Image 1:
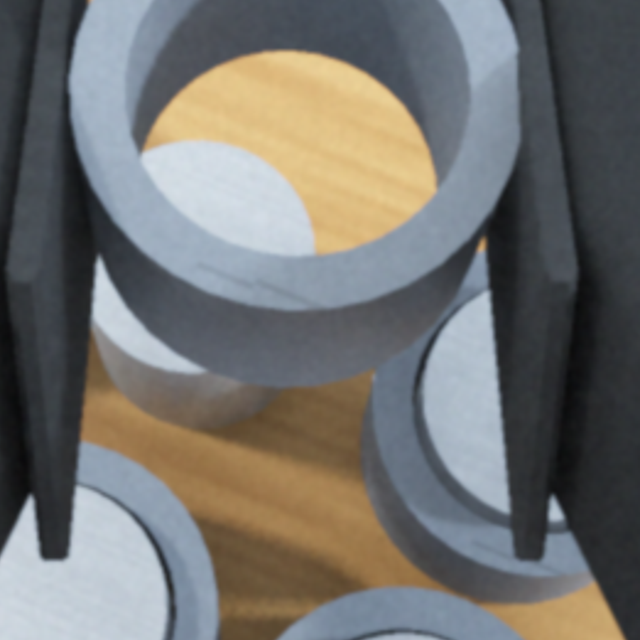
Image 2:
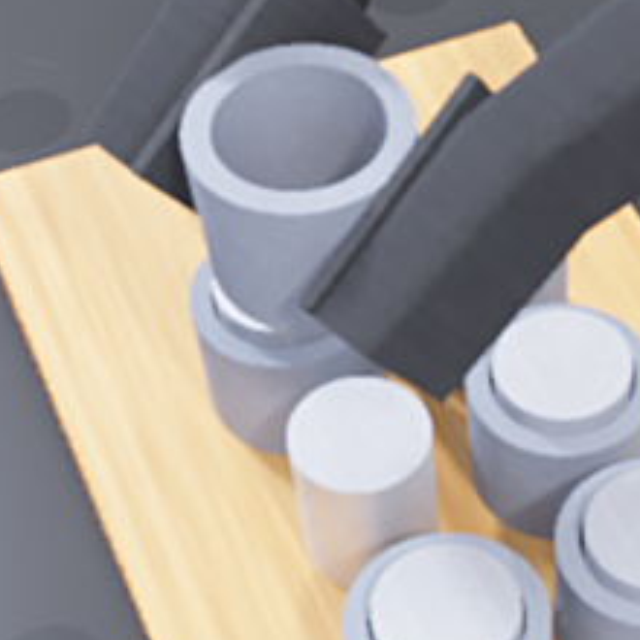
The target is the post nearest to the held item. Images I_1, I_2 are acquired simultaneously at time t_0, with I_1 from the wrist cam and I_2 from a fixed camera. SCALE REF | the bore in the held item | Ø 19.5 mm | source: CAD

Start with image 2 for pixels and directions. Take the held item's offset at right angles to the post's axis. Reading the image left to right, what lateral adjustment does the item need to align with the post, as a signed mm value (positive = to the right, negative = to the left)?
+1.7 mm

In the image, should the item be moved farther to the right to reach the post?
Yes

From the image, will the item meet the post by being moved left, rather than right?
No

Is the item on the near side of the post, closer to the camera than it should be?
No

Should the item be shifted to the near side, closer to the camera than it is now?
Yes
